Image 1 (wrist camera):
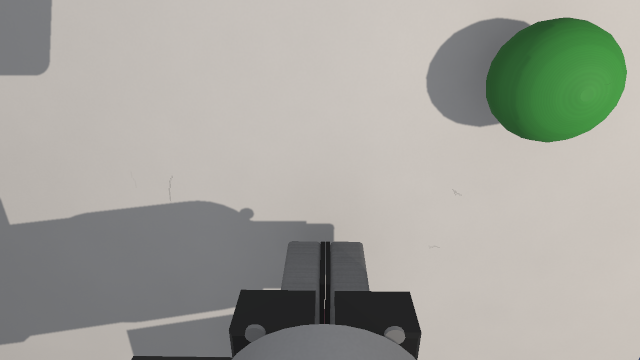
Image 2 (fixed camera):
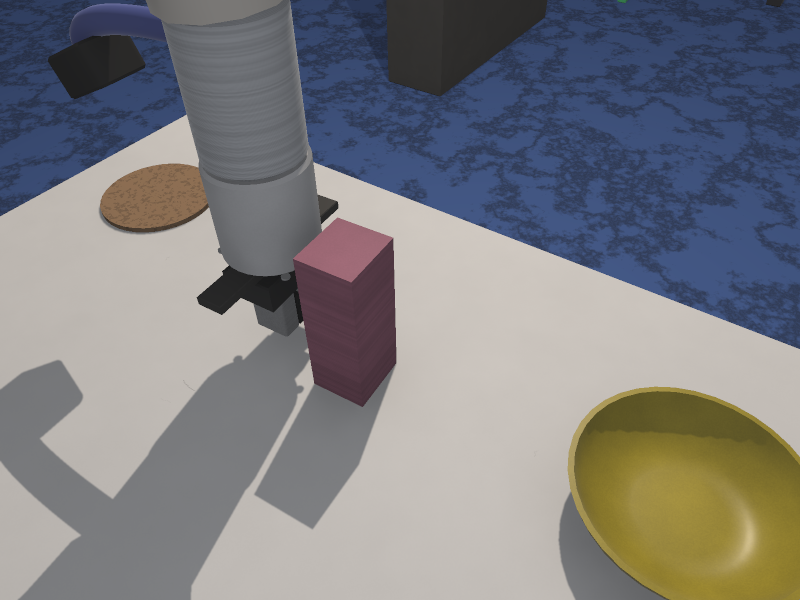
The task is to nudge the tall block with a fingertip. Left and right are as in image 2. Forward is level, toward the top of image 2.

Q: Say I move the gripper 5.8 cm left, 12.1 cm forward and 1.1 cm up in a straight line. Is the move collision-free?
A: No
